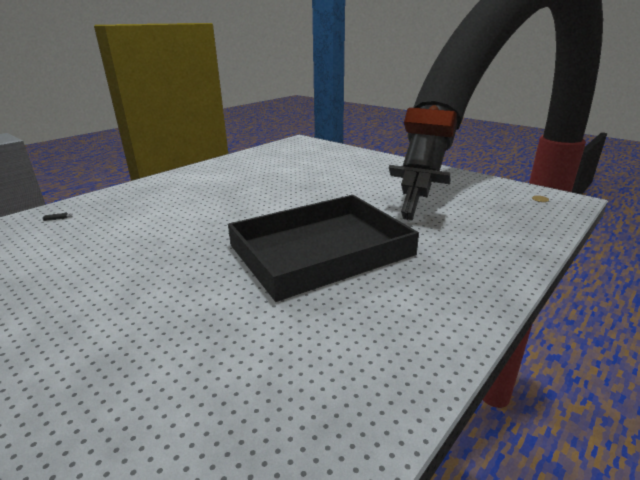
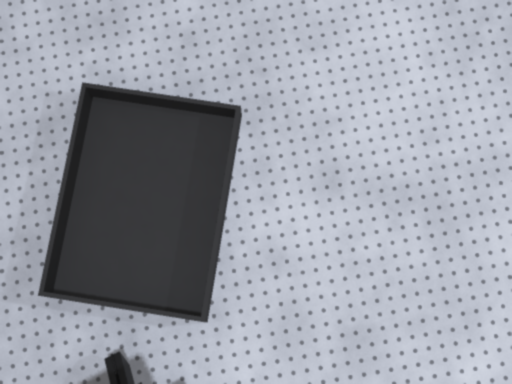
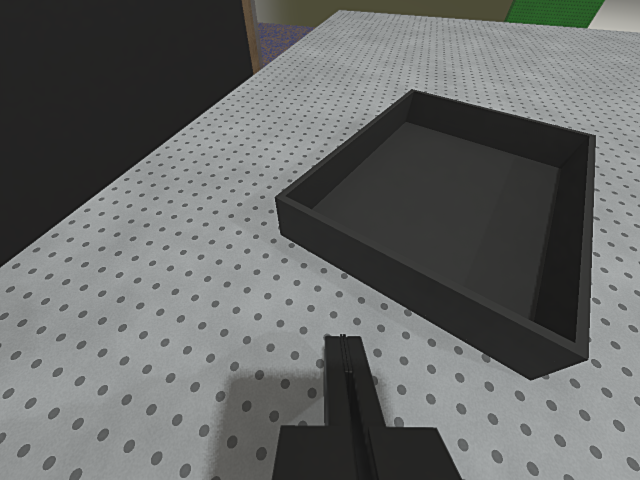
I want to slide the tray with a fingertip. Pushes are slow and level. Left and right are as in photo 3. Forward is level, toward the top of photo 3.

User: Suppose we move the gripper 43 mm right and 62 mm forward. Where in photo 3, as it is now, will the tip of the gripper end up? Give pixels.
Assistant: [412, 240]

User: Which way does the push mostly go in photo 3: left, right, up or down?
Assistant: up

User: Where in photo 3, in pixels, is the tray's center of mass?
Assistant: [445, 189]

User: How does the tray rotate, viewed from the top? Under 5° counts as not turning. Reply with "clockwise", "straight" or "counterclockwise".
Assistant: straight

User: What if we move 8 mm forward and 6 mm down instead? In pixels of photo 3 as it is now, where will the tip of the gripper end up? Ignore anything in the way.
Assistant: [339, 343]
